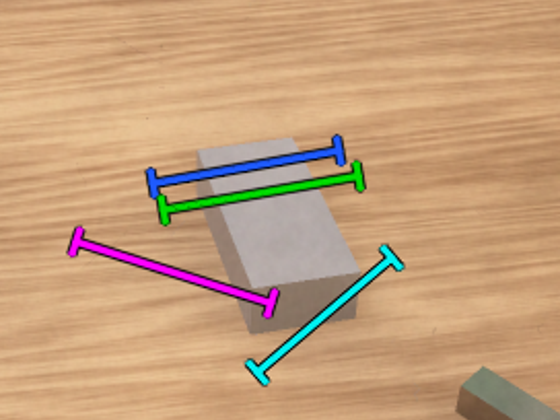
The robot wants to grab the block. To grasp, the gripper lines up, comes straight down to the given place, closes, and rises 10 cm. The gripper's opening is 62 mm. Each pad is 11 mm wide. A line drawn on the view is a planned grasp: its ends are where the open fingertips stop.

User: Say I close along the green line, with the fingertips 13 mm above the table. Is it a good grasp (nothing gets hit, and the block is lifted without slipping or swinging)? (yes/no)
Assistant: yes
